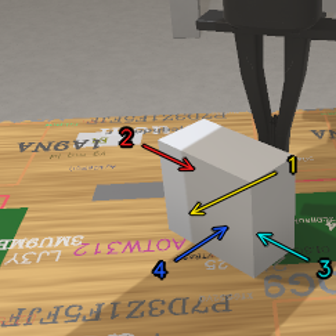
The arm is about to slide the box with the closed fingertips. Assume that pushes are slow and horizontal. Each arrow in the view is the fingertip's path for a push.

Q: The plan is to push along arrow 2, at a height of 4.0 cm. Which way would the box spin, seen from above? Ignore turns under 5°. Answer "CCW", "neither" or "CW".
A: neither
